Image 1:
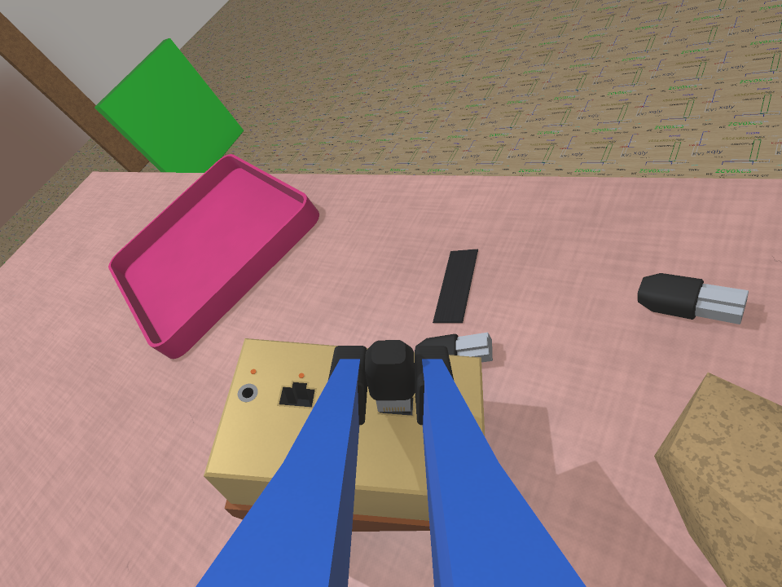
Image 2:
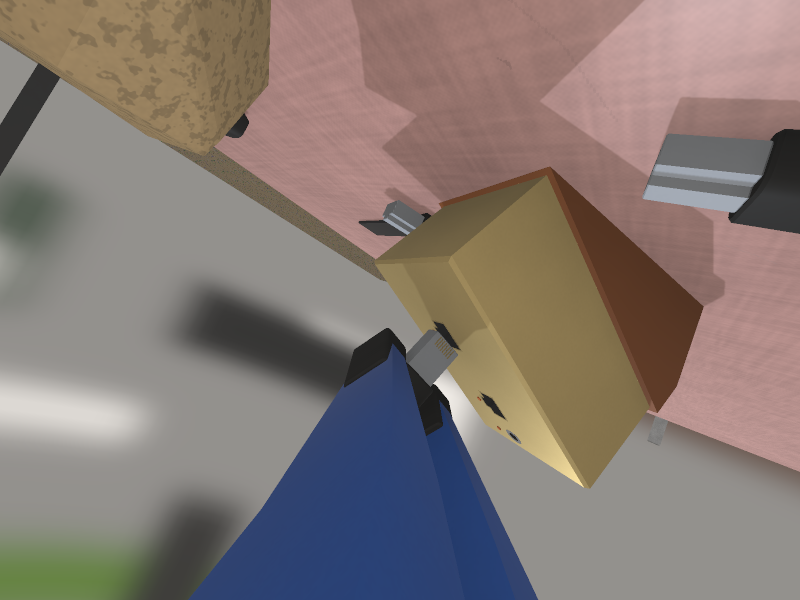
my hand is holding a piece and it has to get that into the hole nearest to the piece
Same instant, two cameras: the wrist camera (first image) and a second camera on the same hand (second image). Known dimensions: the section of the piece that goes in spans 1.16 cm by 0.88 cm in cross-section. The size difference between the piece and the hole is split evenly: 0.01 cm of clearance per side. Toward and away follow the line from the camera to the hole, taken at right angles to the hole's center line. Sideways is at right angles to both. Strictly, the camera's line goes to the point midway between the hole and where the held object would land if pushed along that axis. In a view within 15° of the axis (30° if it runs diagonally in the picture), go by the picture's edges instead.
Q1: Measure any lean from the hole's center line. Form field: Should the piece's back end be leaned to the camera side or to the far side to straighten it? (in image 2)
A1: The back end should be leaned 3° to the camera side.

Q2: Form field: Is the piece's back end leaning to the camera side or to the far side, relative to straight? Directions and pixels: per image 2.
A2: The back end leans 3° to the far side.

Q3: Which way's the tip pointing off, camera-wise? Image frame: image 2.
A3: Toward the camera.

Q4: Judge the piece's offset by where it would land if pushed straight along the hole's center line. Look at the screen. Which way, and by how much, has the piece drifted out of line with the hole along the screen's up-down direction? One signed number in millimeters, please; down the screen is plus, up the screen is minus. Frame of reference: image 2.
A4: +1 mm

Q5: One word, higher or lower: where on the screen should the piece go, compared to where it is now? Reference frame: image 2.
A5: higher

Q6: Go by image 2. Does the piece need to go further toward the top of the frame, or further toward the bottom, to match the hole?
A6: Further toward the top

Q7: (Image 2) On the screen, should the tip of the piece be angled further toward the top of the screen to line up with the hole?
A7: No

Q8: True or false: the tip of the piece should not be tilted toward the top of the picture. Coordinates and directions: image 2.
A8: True
